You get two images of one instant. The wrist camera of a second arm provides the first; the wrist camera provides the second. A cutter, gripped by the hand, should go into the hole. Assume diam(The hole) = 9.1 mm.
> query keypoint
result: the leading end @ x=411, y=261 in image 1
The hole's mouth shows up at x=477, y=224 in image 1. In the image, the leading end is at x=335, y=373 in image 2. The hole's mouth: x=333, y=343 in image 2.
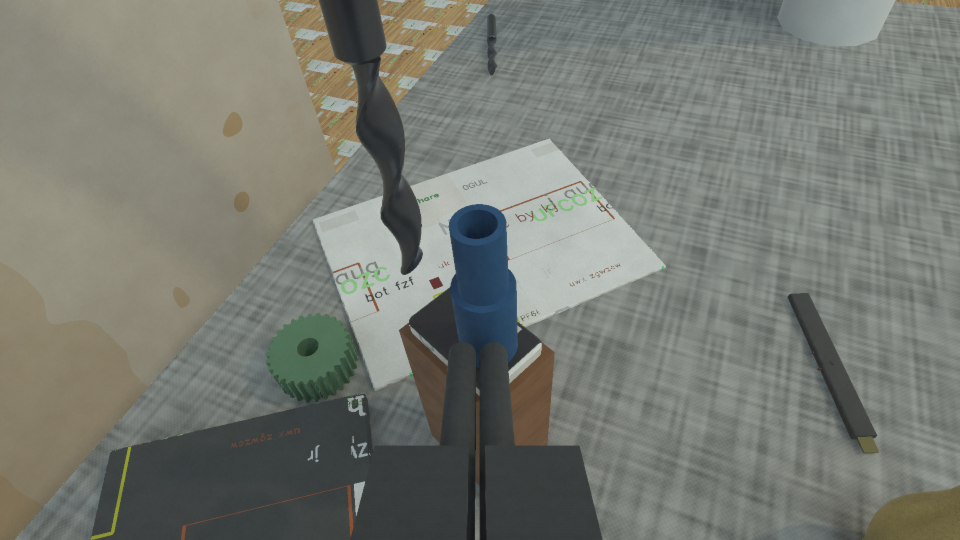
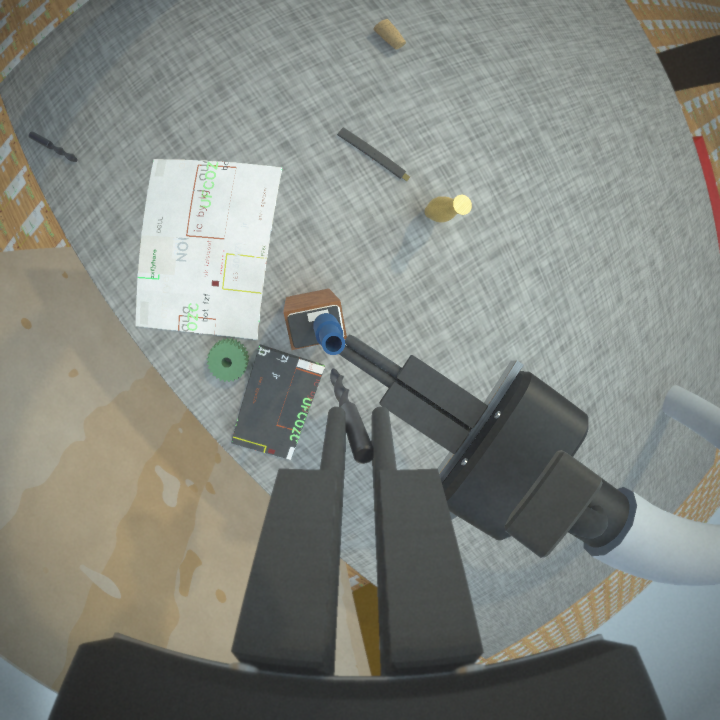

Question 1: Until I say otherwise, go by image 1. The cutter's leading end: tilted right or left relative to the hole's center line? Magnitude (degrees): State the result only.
0°
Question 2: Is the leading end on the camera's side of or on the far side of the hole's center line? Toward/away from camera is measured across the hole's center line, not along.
camera's side
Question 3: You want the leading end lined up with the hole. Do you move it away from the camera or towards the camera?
away
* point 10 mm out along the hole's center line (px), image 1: x=474, y=190
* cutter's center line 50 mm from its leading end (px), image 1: x=355, y=30
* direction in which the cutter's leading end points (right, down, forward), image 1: [0.06, 0.64, 0.76]
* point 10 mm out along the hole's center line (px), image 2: x=335, y=348
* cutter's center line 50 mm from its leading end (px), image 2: x=349, y=412
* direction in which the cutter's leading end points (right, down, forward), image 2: [-0.18, -0.30, 0.94]
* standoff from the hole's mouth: 0 mm
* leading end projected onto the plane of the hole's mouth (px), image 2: x=335, y=373
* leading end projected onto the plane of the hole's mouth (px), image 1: x=411, y=262
